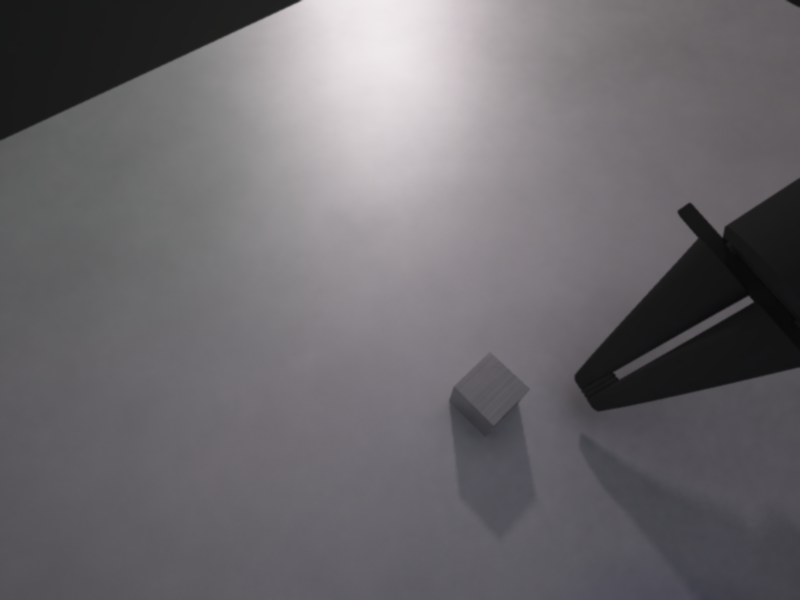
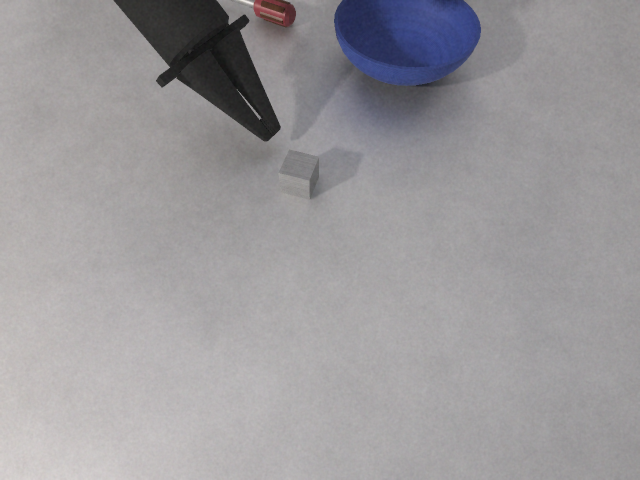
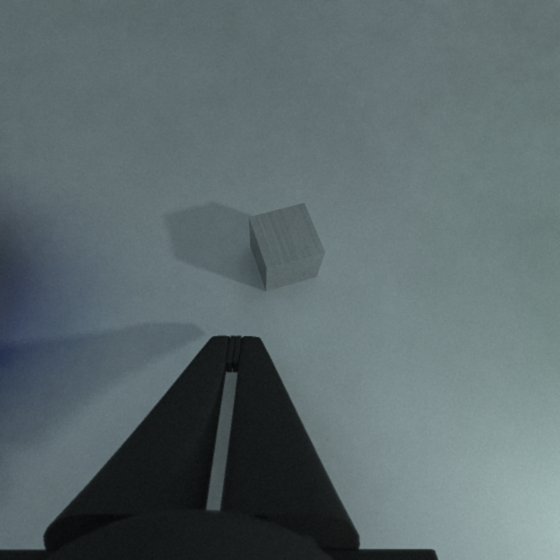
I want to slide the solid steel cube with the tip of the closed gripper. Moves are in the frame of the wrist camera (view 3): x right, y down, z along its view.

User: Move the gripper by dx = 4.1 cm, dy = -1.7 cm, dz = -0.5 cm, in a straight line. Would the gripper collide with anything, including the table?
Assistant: No.

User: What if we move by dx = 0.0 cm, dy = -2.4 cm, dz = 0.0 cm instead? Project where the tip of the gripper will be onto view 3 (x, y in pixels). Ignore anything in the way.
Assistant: [236, 275]
